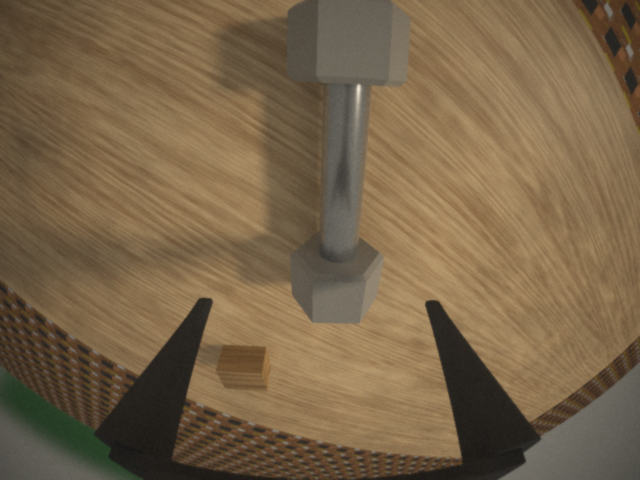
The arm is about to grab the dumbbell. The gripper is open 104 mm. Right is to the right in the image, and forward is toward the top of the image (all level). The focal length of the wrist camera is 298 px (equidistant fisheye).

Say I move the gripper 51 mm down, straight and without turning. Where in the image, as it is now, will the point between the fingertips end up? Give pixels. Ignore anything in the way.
[319, 245]

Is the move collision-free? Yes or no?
Yes

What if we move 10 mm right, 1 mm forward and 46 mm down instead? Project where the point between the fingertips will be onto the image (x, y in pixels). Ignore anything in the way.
[336, 248]

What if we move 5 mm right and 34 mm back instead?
[327, 348]

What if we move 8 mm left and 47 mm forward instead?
[297, 213]

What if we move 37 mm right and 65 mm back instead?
[378, 375]
